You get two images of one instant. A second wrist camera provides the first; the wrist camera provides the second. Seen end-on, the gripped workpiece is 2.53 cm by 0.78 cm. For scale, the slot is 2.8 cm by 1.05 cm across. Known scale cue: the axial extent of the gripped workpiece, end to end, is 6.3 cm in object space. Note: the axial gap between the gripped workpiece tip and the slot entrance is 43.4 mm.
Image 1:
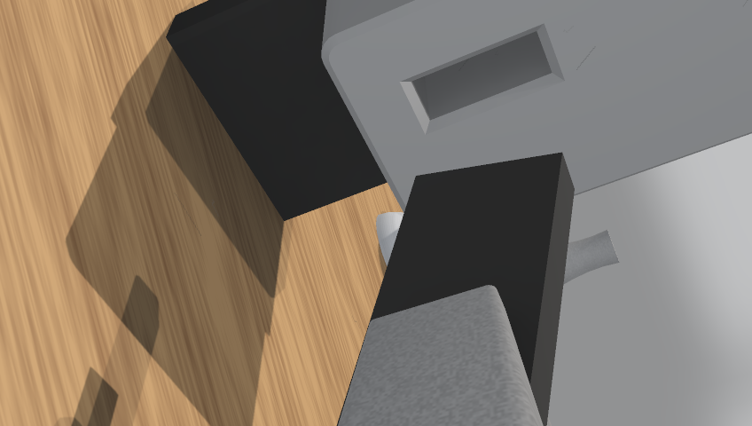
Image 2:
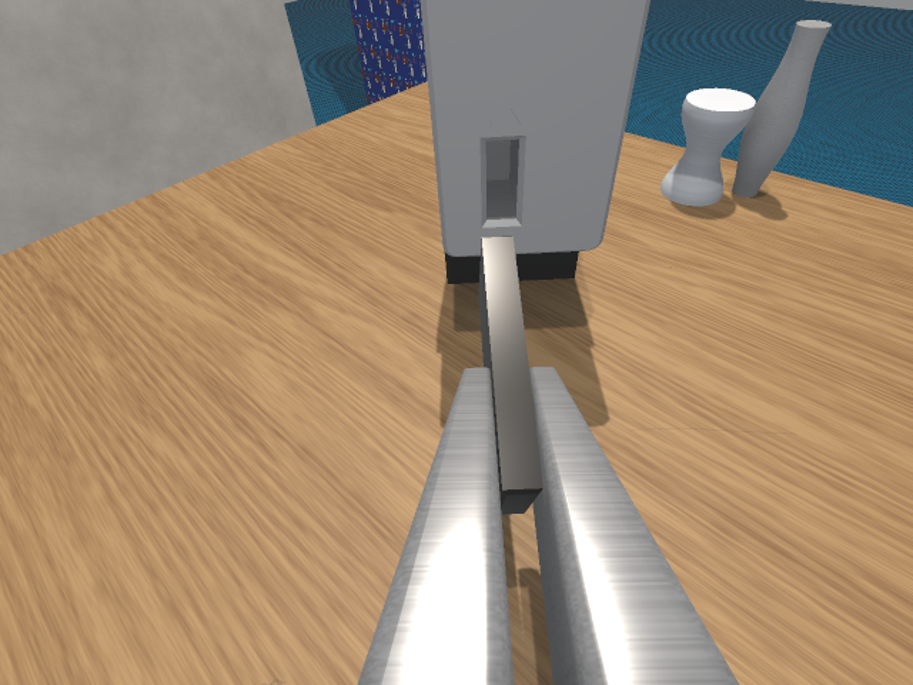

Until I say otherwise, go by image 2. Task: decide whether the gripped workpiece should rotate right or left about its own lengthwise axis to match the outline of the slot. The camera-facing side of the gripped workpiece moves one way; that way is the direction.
Left
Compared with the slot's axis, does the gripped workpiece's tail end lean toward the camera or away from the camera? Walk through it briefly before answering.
If it were straight, the gripped workpiece would be seen about 37° from end-on
It's seen about 53° from end-on
Its tail end leans 53 - 37 = 16° away from the camera, so its leading end points toward the camera
=> Away
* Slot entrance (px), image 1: [482, 81]
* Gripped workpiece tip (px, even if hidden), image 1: [494, 178]
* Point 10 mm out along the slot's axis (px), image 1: [487, 104]
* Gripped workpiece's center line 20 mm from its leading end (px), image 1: [475, 264]
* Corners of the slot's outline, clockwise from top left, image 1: [411, 85], [538, 34], [553, 77], [430, 124]
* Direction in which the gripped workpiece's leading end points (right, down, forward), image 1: [0.23, -0.67, 0.70]
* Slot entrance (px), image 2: [502, 185]
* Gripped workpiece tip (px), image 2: [494, 266]
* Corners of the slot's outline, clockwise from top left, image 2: [486, 143], [519, 141], [516, 221], [487, 223]
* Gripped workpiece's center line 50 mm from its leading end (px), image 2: [510, 446]
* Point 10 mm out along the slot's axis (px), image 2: [504, 200]
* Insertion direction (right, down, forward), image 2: [-0.01, -0.73, 0.68]
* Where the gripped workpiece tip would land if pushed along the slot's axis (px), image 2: [486, 187]
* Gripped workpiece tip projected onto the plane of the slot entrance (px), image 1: [470, 61]
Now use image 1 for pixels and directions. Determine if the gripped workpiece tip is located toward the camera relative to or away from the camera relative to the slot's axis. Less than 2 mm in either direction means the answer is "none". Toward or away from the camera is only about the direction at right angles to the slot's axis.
Toward
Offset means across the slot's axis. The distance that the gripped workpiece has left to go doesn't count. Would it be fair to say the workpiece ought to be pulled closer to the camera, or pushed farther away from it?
pushed
